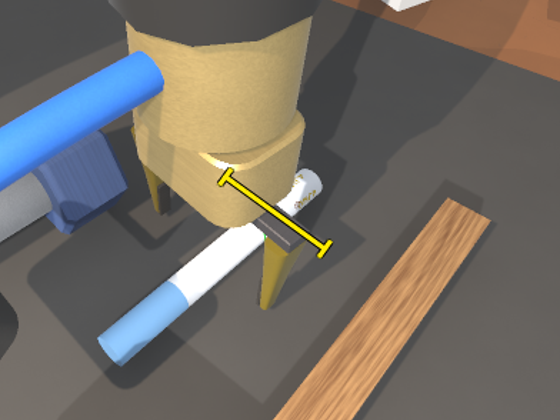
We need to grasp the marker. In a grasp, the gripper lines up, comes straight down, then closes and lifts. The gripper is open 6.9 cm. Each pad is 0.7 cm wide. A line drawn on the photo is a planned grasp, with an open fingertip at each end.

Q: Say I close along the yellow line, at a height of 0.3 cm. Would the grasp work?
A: Yes
